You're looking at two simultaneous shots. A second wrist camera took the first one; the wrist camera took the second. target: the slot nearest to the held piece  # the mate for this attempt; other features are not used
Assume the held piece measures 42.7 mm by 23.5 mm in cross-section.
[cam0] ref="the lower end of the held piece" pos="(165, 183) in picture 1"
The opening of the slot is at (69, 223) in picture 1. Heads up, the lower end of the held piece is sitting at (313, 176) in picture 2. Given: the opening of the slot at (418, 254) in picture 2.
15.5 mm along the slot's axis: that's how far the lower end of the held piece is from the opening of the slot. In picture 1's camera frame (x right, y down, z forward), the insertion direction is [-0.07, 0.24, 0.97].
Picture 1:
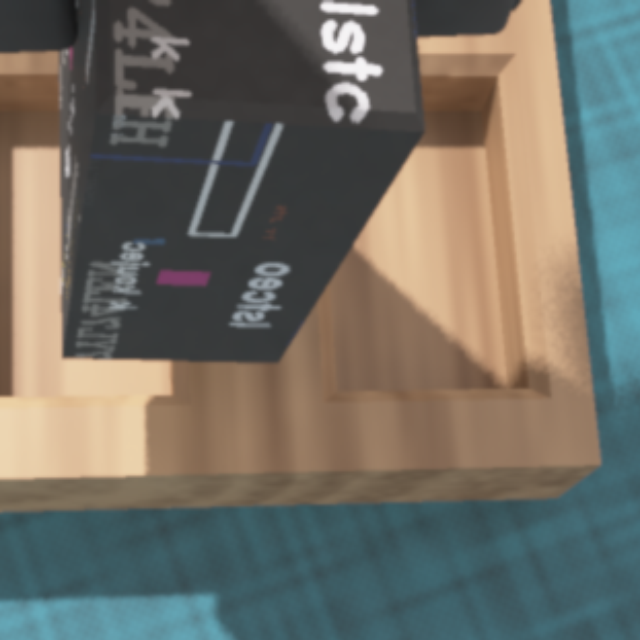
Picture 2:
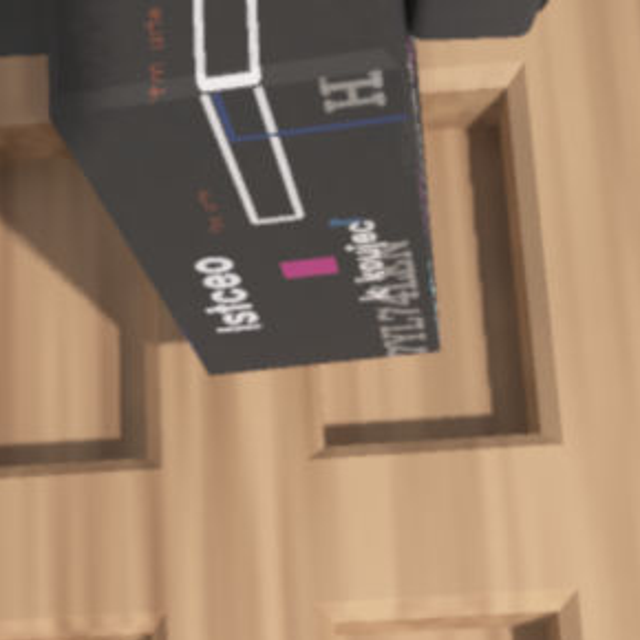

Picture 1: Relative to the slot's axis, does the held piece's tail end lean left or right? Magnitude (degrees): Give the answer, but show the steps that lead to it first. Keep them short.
Bottom at (165, 183)
30 mm back along its center line: (206, 29)
If it were straight, that would be at (169, 25)
The difference has a component of 36.5 px right
At about 11.14 px/mm, that's 36.5 / 11.14 = 3.3 mm
Its tail end leans asin(3.3 / 30) = 6° that way, so its bottom points left
Final answer: Right, 6 deg
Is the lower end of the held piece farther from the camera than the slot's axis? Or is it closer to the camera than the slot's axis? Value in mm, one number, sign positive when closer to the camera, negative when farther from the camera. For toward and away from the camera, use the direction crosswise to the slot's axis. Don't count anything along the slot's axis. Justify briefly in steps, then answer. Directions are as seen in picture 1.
Picture 1: bottom at (165, 183), slot at (69, 223)
Picture 2: bottom at (313, 176), slot at (418, 254)
Let g be the gap along the axis, d the offset away from picture 1's camera, and s the offset to the right in picture 1
s ≈ 11.4 mm
In picture 1 it looks 3.2 mm out along the axis: 0.43 g + 0.9 d - 0.07 s = 3.2
In picture 2 it looks 7.1 mm out along the axis: 0.42 g - 0.89 d - 0.18 s = 7.1
Solving: g = 15.5 mm, d = -3.0 mm
Final answer: +3.0
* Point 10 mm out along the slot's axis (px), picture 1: (64, 185)
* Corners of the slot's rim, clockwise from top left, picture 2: (303, 93), (508, 77), (543, 427), (323, 441)
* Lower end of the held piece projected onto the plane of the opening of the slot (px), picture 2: (317, 241)
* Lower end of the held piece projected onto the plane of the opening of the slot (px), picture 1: (163, 241)
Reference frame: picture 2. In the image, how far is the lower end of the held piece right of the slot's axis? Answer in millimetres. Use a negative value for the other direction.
-11.7
